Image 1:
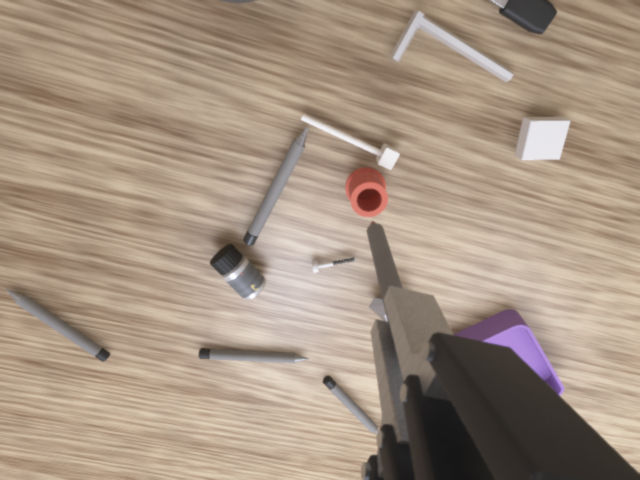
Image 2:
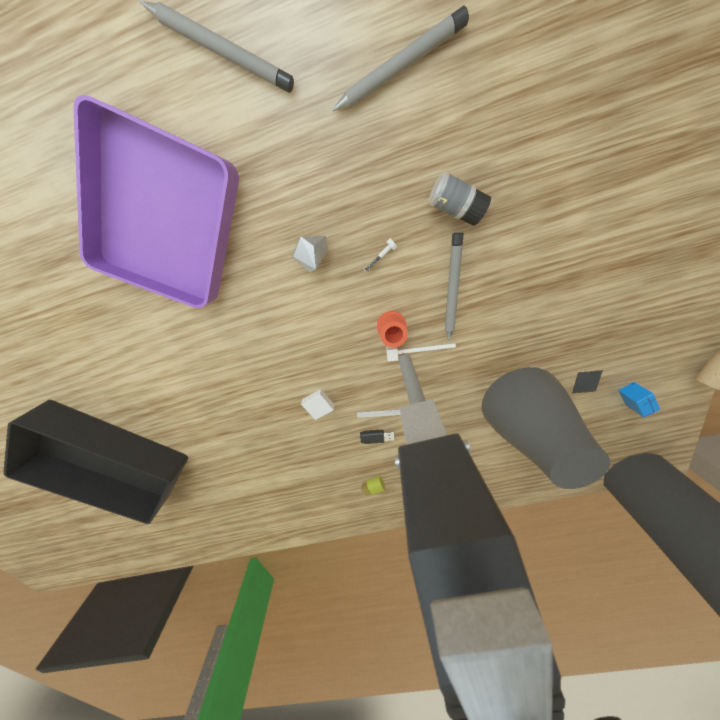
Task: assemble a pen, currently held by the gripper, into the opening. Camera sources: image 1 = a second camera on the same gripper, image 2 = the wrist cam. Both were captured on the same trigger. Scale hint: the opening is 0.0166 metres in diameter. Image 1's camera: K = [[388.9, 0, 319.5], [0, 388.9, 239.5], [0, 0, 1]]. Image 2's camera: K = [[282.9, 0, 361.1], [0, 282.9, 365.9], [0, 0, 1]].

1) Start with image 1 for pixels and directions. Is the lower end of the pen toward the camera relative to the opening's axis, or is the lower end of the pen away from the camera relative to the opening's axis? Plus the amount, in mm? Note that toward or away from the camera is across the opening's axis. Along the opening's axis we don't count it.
Toward, 2.8 mm

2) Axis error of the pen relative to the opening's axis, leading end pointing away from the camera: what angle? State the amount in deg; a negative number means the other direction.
0

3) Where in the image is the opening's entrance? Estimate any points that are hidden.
[369, 200]

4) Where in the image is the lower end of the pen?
[372, 221]

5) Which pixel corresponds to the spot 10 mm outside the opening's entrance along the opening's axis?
[371, 206]

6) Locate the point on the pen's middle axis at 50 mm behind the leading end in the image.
[385, 268]

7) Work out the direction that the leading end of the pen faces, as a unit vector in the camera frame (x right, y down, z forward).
[0.00, -0.47, 0.88]

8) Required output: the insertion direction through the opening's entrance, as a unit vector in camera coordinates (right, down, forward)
[0.00, -0.47, 0.88]

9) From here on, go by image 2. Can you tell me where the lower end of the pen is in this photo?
[402, 353]

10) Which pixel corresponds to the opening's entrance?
[394, 334]

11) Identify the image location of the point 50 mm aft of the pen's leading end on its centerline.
[413, 387]

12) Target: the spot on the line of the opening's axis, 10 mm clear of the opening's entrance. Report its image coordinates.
[395, 339]

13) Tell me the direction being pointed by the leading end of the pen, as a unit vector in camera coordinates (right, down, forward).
[0.00, -0.47, 0.88]

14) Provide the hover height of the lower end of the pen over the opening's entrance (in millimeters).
37.1 mm

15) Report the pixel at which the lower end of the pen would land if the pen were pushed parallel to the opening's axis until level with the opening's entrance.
[397, 335]

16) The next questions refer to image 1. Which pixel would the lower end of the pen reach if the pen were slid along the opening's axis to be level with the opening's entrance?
[365, 197]
